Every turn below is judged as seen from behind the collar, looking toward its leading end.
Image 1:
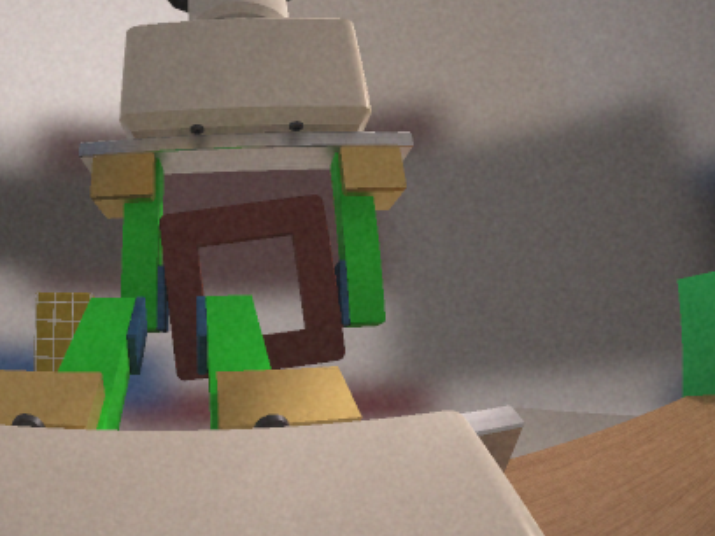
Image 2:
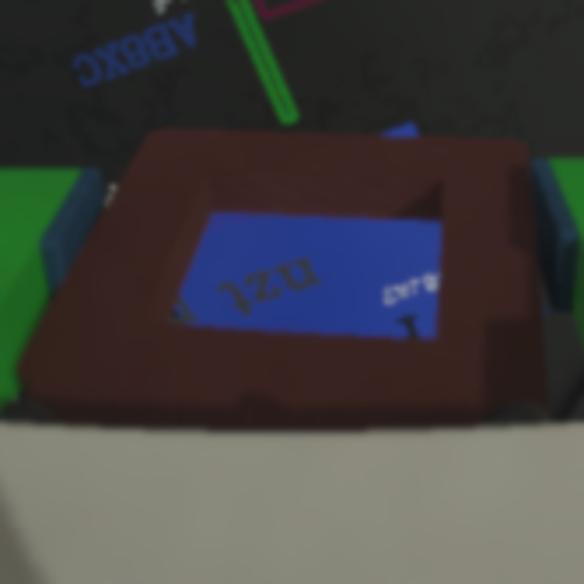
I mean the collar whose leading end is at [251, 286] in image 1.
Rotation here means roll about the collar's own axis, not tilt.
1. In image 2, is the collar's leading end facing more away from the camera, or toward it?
away

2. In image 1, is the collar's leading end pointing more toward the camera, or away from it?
toward

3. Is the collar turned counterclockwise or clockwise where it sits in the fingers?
clockwise
